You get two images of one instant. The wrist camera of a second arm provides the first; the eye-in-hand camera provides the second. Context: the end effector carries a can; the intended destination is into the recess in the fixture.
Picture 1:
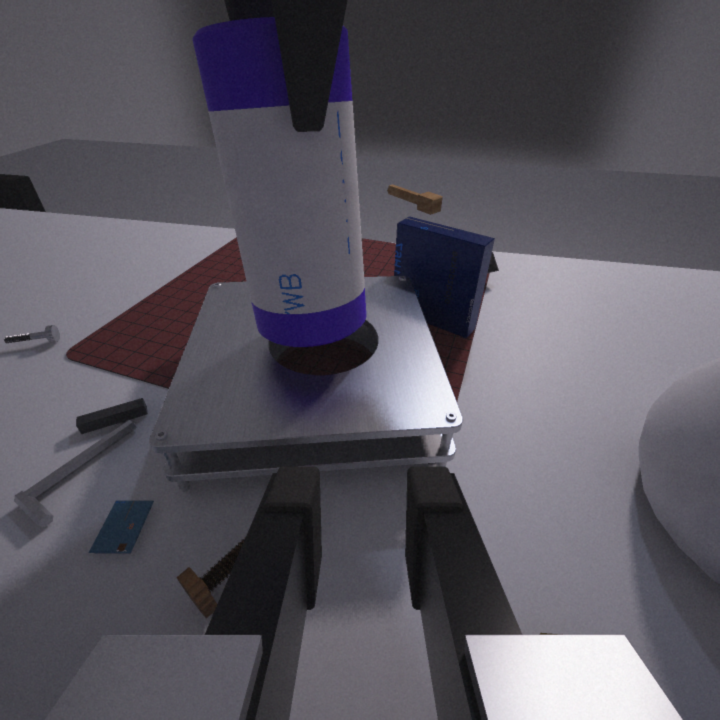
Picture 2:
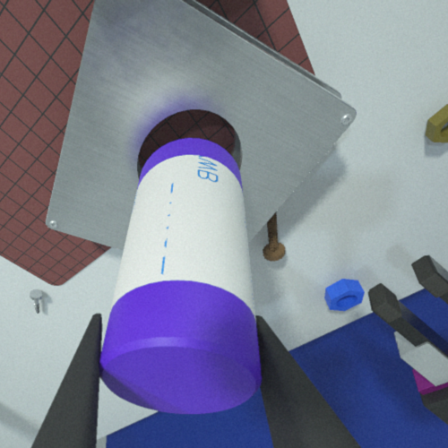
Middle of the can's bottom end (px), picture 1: [312, 321]
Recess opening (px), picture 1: [323, 338]
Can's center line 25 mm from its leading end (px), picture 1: [306, 278]
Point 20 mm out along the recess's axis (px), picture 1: [322, 309]
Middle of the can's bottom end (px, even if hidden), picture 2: [189, 188]
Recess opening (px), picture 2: [189, 167]
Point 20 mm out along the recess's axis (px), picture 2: [193, 185]
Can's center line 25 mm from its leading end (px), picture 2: [187, 214]
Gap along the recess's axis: 13.7 mm
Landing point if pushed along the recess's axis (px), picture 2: [186, 176]
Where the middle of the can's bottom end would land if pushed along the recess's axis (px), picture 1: [314, 340]

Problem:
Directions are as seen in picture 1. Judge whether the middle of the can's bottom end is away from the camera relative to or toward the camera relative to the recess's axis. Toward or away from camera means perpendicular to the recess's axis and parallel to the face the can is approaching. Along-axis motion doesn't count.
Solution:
Toward

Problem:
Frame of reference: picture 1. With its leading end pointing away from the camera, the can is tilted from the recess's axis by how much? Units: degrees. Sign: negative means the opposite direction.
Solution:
-8

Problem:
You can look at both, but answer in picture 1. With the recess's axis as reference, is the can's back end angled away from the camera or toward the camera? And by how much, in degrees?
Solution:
8 deg away
